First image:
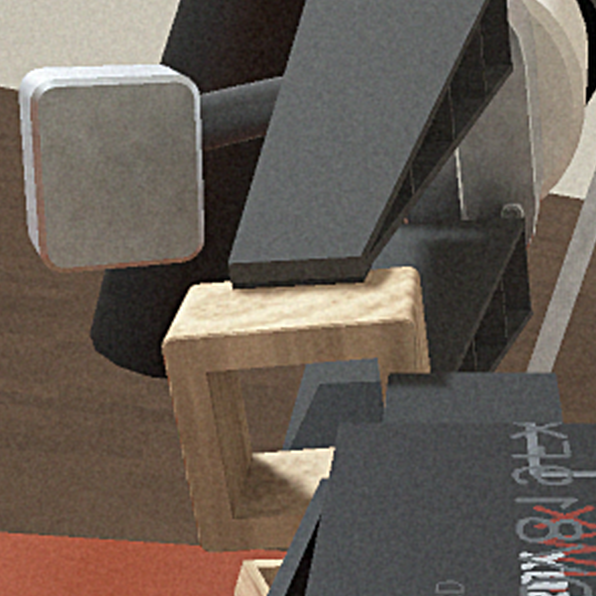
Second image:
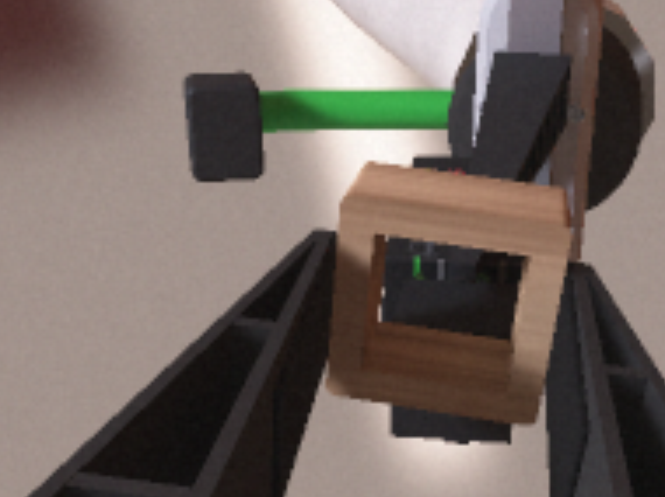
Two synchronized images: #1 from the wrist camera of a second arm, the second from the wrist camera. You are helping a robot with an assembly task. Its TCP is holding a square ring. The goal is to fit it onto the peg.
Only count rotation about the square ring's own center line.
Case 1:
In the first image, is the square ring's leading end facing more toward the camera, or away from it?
Toward
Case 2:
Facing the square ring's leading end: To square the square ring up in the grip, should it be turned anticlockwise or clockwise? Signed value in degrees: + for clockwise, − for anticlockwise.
0.2
